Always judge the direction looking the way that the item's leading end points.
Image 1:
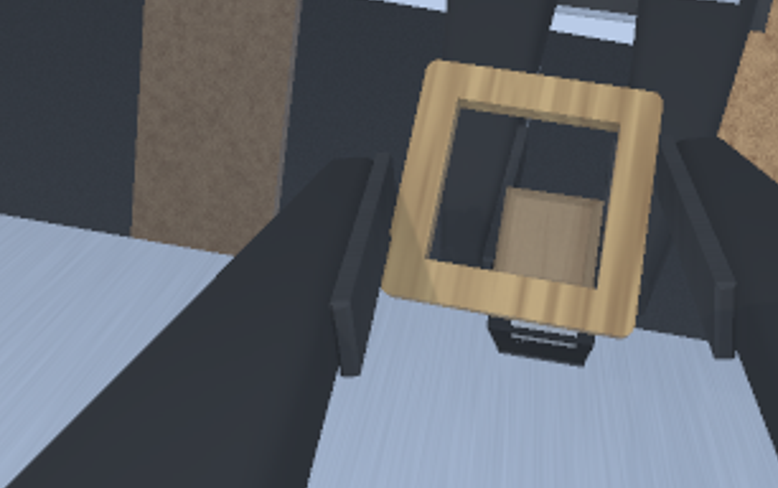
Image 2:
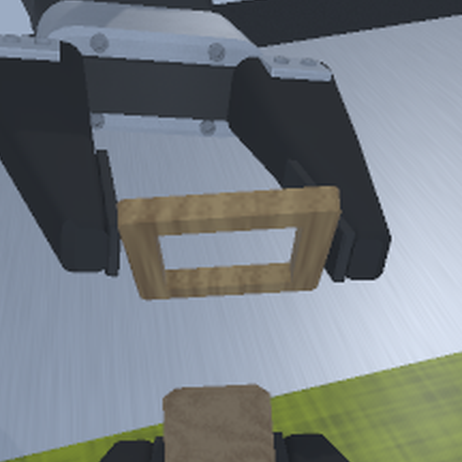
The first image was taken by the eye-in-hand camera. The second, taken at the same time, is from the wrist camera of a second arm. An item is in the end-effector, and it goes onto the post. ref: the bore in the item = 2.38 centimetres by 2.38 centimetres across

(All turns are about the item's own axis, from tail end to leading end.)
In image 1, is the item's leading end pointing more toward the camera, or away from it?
Away
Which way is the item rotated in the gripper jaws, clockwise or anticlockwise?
Clockwise
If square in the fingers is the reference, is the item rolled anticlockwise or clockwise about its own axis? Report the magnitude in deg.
12.9° clockwise
